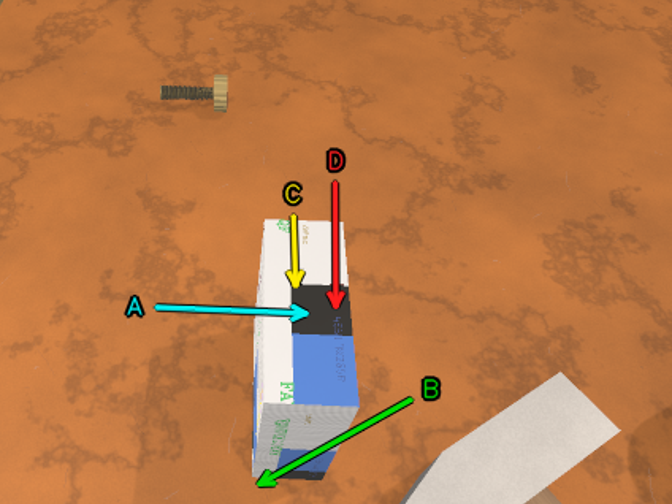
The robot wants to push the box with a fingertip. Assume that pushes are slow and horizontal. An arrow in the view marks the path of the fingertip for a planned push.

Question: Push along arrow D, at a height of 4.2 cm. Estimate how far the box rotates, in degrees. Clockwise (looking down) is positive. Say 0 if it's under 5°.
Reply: 7
